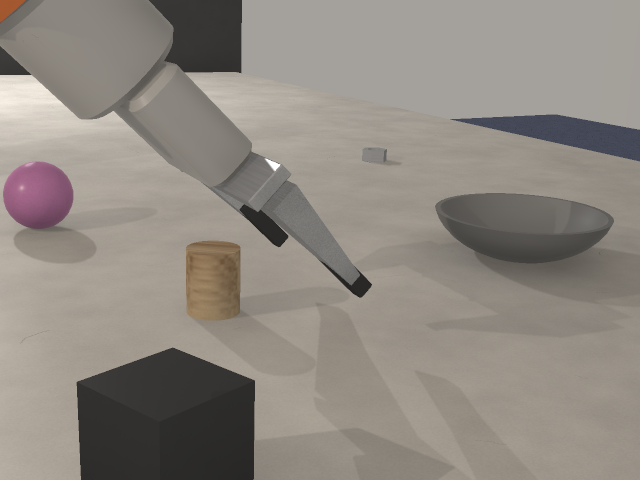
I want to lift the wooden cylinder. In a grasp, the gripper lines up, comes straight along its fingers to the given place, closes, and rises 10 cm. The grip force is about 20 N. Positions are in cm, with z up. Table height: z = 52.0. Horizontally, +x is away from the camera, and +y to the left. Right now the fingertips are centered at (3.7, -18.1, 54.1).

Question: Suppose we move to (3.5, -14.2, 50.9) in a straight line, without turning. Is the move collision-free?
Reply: No.
